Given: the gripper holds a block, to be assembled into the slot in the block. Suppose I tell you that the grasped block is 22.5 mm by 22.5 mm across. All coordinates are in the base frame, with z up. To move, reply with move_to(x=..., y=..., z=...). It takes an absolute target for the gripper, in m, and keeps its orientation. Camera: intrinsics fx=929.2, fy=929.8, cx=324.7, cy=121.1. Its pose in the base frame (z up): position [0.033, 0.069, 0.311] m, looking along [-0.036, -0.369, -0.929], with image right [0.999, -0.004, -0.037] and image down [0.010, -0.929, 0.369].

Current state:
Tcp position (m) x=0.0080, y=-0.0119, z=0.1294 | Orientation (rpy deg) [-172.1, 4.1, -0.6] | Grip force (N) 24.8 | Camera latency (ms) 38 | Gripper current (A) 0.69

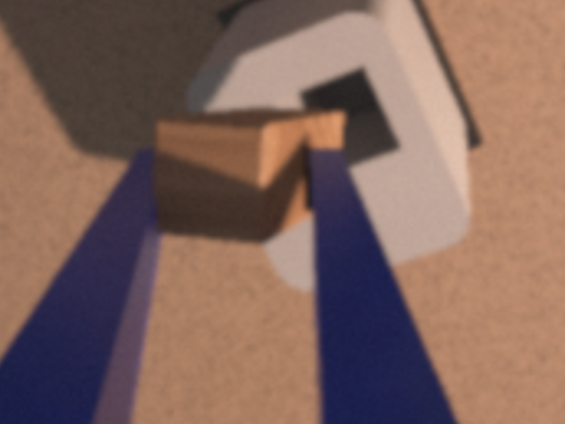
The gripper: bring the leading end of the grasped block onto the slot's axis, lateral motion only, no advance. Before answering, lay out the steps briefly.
Now at x=0.0080, y=-0.0119, z=0.1294
Move by x=0.0082, y=-0.0019, z=0.0006
x: 0.0080 + 0.0082 = 0.0162
y: -0.0119 - 0.0019 = -0.0138
z: 0.1294 + 0.0006 = 0.1300
=> move_to(x=0.0162, y=-0.0138, z=0.1300)
